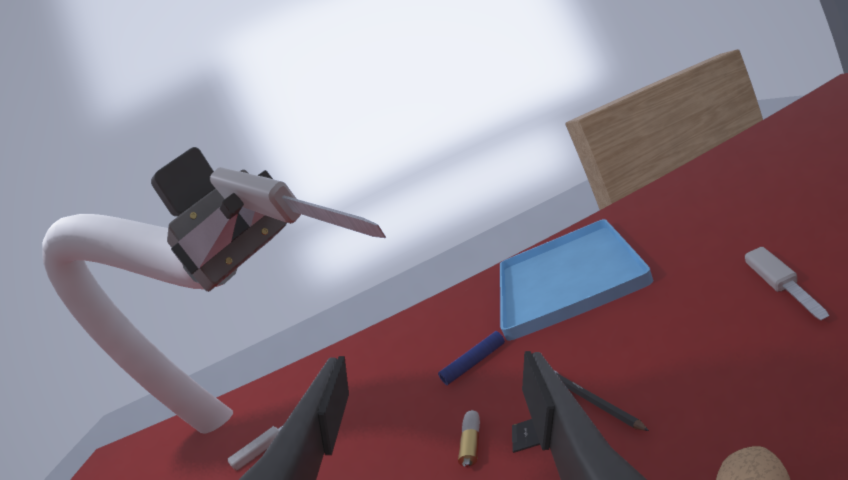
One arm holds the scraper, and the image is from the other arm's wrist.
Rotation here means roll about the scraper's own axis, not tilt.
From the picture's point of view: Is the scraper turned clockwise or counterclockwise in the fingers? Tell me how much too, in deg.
counterclockwise, 12°

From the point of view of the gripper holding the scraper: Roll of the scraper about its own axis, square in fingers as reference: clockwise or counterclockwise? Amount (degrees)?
clockwise, 12°

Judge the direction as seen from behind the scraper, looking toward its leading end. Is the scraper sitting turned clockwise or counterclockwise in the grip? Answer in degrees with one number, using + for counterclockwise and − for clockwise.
-12
